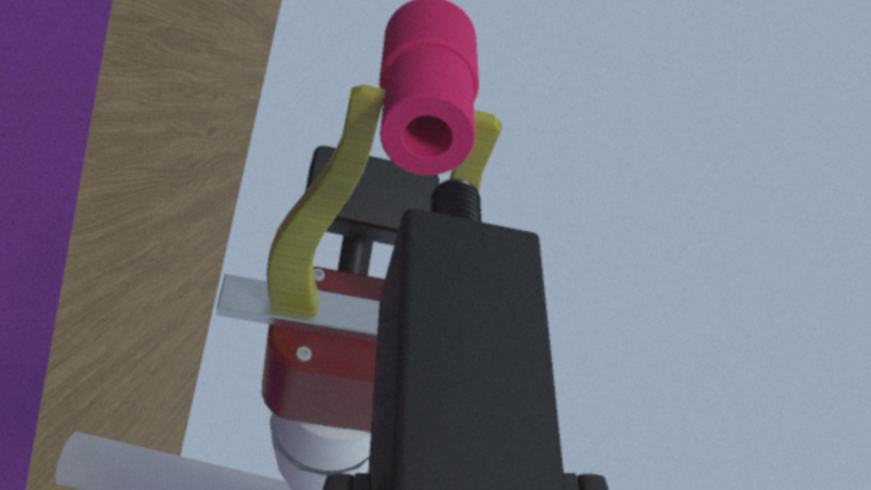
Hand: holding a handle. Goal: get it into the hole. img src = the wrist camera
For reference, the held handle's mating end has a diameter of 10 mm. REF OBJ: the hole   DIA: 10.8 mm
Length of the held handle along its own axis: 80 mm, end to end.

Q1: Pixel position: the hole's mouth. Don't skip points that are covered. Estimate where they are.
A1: (427, 137)
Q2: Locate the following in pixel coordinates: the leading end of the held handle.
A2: (455, 197)
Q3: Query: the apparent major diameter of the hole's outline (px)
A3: 49 px
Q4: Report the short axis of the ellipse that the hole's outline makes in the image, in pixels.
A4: 41 px
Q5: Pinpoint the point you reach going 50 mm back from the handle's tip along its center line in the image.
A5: (458, 401)
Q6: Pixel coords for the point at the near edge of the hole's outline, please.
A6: (427, 116)
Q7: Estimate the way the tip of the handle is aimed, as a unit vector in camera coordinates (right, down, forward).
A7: [-0.02, -0.72, 0.70]
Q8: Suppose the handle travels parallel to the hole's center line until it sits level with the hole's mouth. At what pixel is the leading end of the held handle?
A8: (454, 124)
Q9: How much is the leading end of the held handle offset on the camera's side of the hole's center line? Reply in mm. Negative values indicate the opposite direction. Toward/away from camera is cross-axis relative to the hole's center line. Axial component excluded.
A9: 3
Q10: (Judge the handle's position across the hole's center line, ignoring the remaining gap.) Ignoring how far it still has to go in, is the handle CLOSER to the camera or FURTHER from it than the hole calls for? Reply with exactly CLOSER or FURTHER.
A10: CLOSER
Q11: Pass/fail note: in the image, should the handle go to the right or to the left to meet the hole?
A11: To the left
